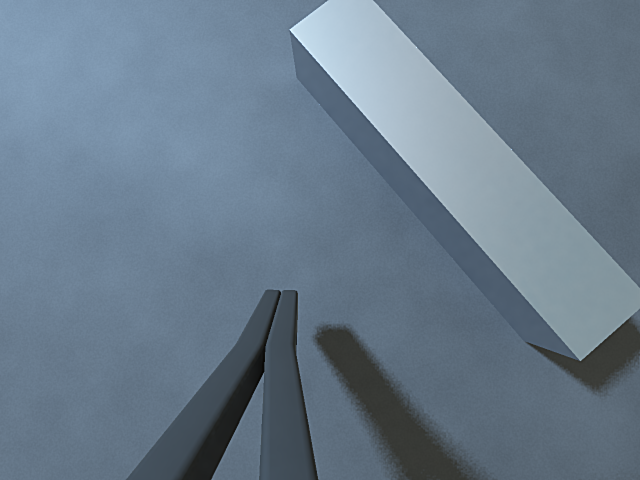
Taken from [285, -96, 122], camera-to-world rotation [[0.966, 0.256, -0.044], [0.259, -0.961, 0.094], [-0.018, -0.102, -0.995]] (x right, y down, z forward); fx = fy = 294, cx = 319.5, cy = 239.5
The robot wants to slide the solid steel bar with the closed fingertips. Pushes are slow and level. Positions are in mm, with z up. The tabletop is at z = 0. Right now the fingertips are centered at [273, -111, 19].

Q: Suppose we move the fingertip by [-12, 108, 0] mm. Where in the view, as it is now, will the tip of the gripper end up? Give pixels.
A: [328, 14]

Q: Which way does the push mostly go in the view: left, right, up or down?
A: up

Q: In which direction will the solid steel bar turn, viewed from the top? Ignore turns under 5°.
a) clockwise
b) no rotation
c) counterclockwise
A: a

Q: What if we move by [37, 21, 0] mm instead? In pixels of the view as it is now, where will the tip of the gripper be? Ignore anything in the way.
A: [401, 271]

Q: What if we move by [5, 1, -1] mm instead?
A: [296, 301]
